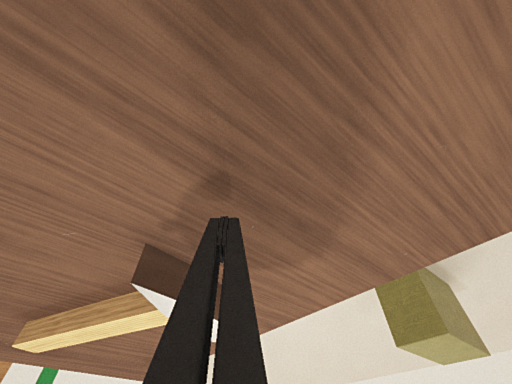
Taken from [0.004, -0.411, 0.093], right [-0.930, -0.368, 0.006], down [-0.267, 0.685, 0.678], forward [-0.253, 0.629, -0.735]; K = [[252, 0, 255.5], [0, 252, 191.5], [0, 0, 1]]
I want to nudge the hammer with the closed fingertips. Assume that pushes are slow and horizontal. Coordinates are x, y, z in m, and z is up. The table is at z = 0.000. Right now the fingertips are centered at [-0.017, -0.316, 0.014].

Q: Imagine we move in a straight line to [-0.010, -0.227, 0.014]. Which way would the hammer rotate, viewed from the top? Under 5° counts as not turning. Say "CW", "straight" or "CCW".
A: CCW
